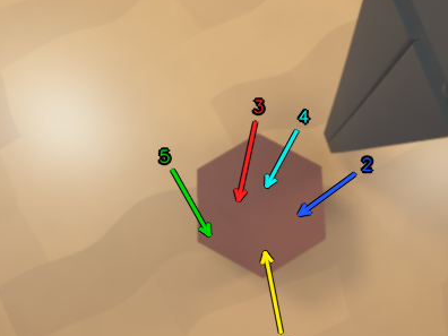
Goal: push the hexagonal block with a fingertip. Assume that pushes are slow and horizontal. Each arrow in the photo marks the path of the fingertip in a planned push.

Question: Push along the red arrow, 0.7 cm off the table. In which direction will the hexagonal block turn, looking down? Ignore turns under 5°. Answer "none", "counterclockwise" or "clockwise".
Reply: counterclockwise
